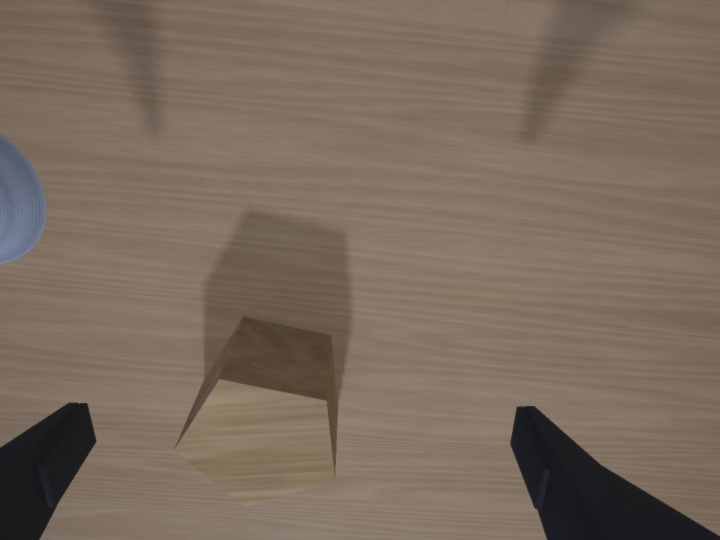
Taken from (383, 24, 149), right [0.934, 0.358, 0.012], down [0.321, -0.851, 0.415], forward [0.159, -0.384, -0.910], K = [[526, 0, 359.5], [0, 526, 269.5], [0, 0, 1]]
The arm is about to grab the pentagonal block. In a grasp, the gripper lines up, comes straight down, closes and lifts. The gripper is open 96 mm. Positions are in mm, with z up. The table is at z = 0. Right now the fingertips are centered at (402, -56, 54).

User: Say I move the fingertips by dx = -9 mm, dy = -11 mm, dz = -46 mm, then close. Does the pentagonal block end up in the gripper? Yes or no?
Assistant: Yes
